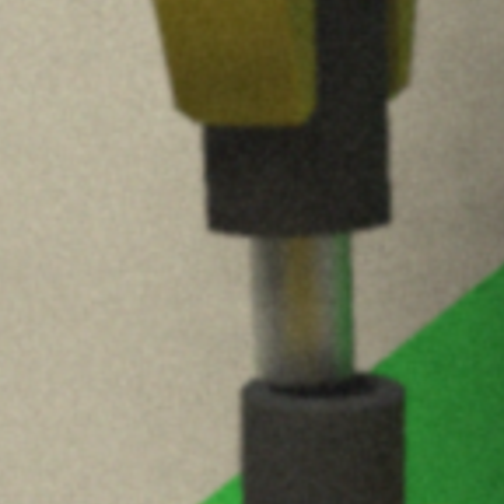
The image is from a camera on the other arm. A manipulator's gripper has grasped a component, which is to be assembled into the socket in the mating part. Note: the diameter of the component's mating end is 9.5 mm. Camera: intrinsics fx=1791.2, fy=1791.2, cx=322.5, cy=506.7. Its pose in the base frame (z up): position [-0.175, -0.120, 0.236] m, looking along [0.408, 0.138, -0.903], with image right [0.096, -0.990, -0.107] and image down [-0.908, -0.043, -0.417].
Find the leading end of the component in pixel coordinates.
(305, 375)
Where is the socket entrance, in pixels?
(323, 386)
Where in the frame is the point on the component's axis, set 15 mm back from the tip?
(298, 215)
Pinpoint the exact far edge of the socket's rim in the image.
(322, 373)
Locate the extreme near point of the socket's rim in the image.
(323, 399)
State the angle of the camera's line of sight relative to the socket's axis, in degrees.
76.6°
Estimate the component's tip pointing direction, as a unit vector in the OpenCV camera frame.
[0.04, 0.96, 0.29]
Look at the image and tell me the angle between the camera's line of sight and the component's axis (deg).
77.4°
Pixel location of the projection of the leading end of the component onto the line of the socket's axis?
(323, 382)
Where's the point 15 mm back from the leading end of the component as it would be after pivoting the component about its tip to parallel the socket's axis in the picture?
(305, 215)
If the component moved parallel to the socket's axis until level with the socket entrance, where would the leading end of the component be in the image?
(305, 378)
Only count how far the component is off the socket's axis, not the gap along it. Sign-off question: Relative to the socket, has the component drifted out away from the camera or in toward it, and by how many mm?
Out away from the camera, 3.0 mm
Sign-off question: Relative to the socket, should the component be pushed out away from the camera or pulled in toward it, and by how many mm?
In toward the camera, 3.0 mm
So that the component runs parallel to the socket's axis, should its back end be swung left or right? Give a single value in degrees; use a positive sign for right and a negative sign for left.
2.2
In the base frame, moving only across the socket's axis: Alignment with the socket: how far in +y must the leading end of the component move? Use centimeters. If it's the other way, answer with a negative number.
-0.20
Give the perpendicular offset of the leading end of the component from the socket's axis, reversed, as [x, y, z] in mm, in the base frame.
[-1.8, -2.0, 2.0]
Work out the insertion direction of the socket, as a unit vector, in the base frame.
[-0.75, 0.00, -0.67]
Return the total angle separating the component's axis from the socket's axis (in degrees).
2.2°
